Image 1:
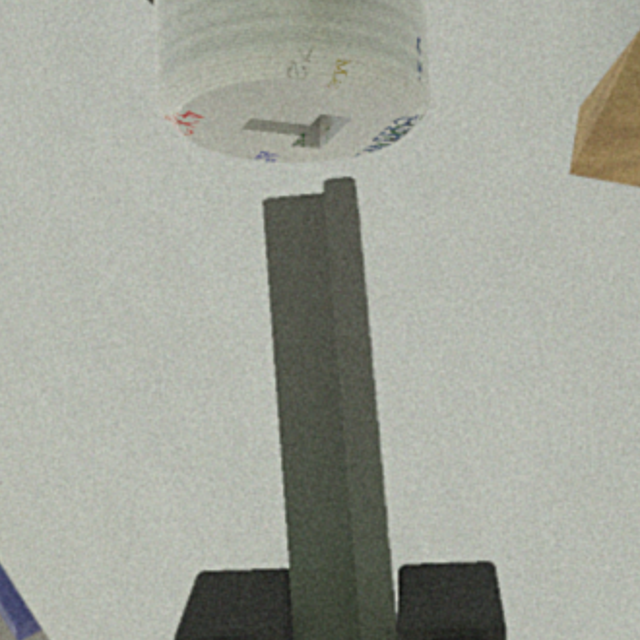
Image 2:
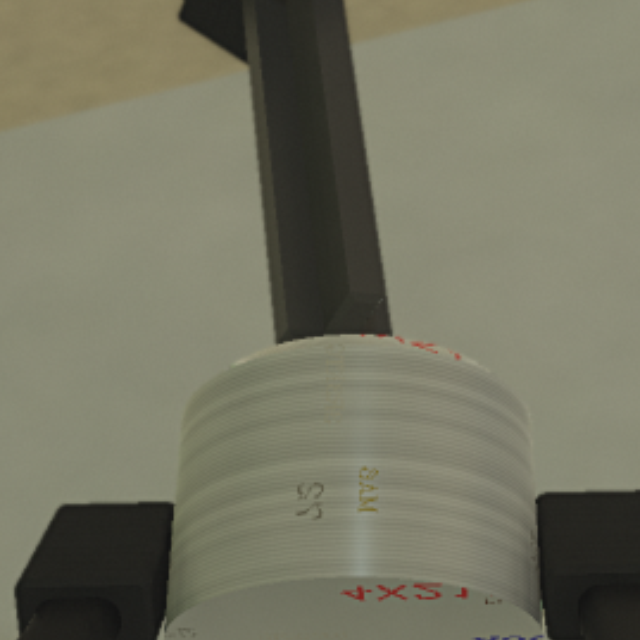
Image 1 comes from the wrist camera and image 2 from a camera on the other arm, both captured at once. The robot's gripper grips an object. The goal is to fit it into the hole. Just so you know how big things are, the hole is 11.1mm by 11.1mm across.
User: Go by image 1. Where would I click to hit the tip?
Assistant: (310, 197)
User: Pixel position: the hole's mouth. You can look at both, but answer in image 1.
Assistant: (291, 129)
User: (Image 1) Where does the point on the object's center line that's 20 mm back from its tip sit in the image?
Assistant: (324, 363)
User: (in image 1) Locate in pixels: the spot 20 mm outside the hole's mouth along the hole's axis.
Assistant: (297, 295)
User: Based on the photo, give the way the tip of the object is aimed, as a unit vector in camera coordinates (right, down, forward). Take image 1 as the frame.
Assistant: [-0.10, -0.97, 0.22]
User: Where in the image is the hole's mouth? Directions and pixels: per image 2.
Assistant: (375, 407)
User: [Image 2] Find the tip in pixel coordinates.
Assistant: (348, 329)
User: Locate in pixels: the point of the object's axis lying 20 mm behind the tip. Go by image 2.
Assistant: (327, 161)
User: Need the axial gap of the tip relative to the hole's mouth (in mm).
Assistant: 9.0
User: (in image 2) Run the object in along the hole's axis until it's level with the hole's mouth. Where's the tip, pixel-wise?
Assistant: (347, 413)
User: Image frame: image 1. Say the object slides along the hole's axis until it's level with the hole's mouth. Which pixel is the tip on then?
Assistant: (307, 122)
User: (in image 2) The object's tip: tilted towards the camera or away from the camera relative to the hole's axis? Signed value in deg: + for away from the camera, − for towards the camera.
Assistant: 0
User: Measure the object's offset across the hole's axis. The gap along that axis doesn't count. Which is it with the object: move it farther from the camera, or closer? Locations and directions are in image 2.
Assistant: Move it closer to the camera, 1.3 mm.
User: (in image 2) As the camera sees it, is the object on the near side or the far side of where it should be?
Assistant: the far side
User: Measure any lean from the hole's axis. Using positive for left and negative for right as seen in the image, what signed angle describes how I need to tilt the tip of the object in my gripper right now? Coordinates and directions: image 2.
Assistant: 7°
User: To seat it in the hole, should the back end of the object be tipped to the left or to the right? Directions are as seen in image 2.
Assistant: right
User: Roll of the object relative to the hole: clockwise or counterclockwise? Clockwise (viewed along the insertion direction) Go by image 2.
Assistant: Counterclockwise
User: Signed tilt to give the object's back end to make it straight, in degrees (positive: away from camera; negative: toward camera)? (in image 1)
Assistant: +7°
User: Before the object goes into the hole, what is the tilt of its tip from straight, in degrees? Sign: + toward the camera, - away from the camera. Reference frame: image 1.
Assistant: -7°
